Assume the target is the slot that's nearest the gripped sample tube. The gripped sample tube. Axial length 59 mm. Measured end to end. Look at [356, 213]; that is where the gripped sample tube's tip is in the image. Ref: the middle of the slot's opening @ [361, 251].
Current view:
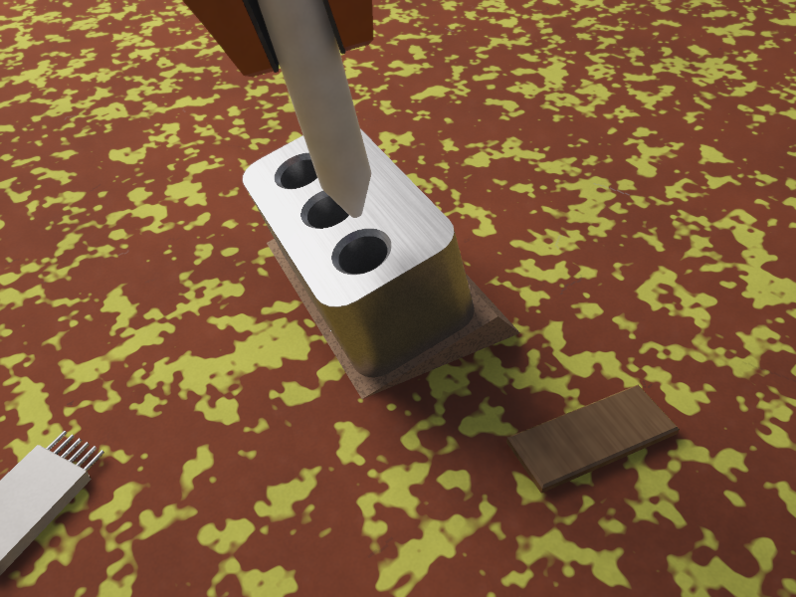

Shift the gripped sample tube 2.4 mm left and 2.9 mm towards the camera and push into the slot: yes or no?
No. Tilt the gripped sample tube's back end 4 degrees left, pivoting on its leading end. Then make that move, and guide it straight in.

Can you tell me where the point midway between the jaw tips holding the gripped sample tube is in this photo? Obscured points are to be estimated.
[310, 51]

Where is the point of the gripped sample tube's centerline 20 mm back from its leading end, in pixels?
[335, 143]

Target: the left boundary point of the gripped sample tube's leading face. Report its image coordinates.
[350, 215]

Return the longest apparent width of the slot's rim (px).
51

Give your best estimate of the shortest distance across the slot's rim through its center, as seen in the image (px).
35

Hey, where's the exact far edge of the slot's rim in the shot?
[354, 235]

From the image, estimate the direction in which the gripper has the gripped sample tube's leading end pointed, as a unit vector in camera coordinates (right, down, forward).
[0.20, 0.66, 0.73]

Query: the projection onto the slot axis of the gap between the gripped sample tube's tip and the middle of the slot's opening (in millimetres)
9.1

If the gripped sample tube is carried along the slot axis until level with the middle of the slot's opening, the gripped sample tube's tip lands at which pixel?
[367, 239]
